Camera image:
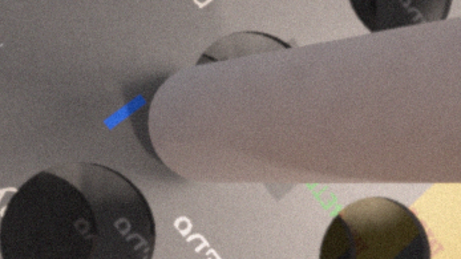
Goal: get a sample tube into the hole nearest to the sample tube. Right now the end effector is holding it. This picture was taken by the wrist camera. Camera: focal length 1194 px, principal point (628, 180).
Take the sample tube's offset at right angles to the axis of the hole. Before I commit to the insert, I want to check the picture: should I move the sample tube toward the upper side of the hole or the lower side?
Move it toward the upper side in the picture.

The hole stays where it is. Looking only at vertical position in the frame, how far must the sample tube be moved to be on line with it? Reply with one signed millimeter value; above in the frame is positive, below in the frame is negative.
+2.3 mm

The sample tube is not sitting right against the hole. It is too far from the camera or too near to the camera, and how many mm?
Too near to the camera, by 9.9 mm.

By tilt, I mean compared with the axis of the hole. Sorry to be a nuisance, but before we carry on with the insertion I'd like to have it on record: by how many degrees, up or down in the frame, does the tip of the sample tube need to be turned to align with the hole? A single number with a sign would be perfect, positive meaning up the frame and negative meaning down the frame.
-2°

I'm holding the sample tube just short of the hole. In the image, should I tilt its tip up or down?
Down

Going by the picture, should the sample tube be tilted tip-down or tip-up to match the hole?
tip-down
